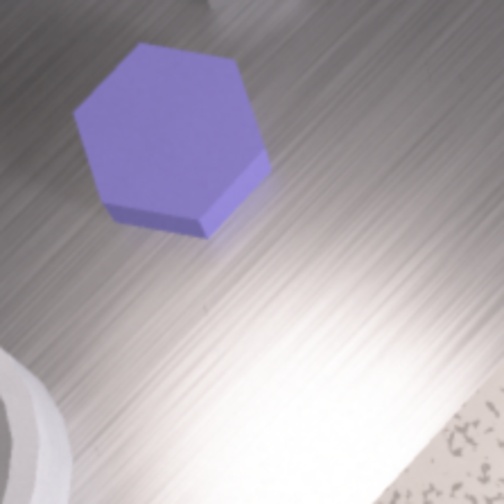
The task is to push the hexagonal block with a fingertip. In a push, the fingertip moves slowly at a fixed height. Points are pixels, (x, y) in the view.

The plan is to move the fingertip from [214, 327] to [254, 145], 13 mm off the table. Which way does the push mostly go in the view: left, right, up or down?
up

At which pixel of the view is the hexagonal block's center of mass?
[174, 142]

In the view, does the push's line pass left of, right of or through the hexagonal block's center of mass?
Right of it

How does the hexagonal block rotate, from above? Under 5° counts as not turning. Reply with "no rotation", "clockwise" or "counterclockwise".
counterclockwise
